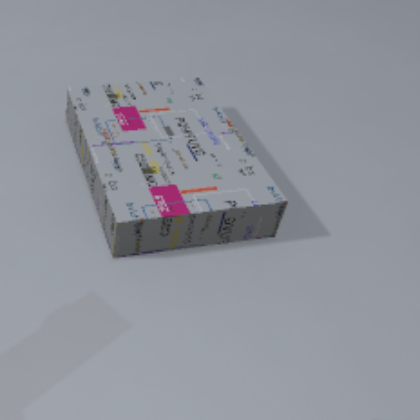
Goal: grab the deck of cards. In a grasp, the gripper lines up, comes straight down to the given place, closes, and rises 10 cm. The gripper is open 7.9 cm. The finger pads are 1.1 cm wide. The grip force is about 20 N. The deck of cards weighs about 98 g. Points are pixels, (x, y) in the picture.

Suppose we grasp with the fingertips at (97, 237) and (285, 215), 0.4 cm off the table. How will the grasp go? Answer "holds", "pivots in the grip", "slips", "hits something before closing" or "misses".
holds
